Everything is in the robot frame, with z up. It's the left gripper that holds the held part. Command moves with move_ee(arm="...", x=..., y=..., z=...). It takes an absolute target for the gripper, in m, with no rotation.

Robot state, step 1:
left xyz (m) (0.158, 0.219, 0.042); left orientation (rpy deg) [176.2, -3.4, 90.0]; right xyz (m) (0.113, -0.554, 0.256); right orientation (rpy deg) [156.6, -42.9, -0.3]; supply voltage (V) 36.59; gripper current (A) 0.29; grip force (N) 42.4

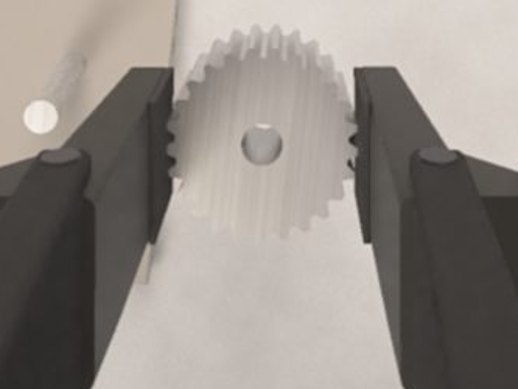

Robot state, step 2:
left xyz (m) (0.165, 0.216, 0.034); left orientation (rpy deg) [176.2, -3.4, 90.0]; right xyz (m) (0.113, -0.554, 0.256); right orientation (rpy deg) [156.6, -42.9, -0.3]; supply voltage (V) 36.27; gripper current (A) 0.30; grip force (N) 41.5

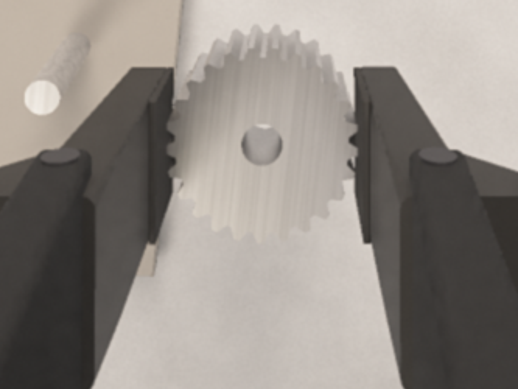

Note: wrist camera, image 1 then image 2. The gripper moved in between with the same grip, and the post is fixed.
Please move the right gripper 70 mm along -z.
move_ee(arm="right", x=0.113, y=-0.554, z=0.186)

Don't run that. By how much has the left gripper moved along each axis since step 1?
(0.007, -0.003, -0.008)

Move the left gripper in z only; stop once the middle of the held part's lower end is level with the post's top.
move_ee(arm="left", x=0.165, y=0.216, z=0.032)
